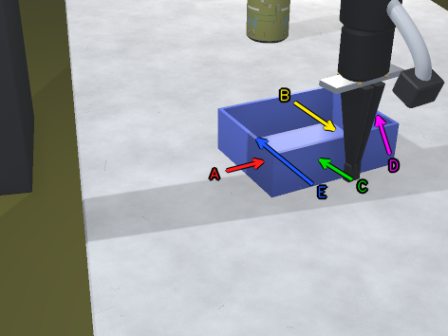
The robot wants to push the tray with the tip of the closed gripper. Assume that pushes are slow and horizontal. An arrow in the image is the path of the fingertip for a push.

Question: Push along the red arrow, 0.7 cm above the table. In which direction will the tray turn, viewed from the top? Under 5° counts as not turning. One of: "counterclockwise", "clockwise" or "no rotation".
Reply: no rotation
